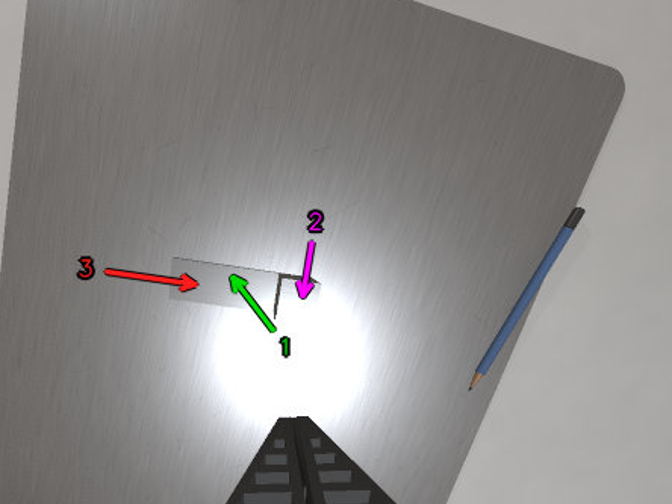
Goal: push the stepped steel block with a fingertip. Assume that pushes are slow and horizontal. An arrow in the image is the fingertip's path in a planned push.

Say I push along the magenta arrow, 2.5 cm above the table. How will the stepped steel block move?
It slides, and turns clockwise by about 35° (seen from above).

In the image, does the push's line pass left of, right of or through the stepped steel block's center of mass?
Right of it

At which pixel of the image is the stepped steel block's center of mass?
(267, 293)

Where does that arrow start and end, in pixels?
From (311, 243) to (302, 295)
